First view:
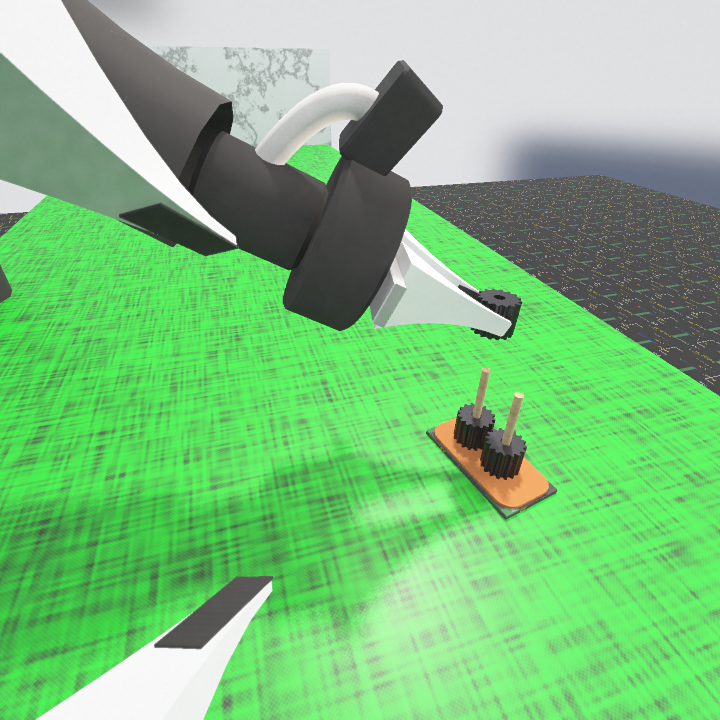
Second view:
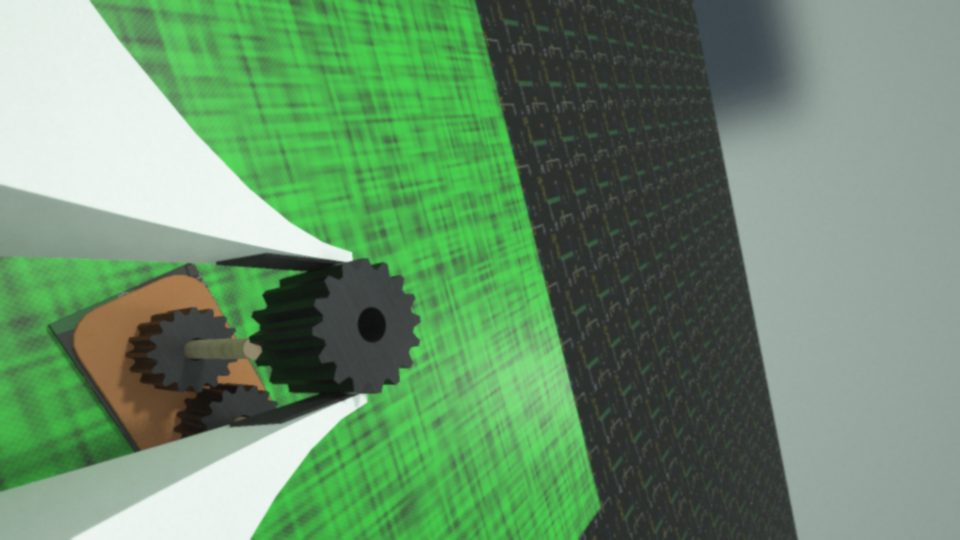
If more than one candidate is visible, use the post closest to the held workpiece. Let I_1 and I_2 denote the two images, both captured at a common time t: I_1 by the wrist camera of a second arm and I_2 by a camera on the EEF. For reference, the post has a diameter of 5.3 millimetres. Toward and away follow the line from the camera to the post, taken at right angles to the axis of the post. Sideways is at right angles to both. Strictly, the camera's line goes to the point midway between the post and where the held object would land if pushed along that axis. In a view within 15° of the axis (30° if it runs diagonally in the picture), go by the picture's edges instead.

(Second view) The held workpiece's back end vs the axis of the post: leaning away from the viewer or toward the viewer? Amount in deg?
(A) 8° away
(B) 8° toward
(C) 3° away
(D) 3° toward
C

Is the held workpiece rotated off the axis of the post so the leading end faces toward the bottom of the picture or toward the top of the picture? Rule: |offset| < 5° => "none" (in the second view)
none

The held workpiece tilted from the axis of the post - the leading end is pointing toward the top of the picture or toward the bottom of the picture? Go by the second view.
down

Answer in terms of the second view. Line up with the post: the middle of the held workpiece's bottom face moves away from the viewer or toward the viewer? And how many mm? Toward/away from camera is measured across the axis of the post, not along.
away, 1 mm

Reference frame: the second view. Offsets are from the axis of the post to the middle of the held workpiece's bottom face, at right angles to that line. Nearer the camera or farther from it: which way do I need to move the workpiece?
Farther from it.

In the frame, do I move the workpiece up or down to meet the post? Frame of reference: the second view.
down

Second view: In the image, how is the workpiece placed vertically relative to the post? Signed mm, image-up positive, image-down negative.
+3 mm
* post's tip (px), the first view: (486, 370)
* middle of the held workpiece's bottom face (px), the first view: (491, 330)
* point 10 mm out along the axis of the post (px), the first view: (489, 356)
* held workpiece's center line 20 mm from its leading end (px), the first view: (499, 299)
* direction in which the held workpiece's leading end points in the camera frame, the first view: [-0.06, 0.84, 0.53]
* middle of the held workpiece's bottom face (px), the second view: (307, 332)
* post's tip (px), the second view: (254, 348)
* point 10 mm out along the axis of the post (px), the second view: (273, 347)
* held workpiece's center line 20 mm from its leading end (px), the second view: (368, 325)
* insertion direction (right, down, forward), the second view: [-0.75, 0.11, 0.65]
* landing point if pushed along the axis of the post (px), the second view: (249, 336)
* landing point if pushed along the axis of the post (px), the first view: (483, 367)

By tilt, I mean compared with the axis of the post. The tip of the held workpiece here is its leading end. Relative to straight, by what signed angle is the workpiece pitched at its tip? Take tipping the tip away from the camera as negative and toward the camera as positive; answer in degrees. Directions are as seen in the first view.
+3°

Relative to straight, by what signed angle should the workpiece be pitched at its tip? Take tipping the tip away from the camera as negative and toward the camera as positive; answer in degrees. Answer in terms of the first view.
-3°
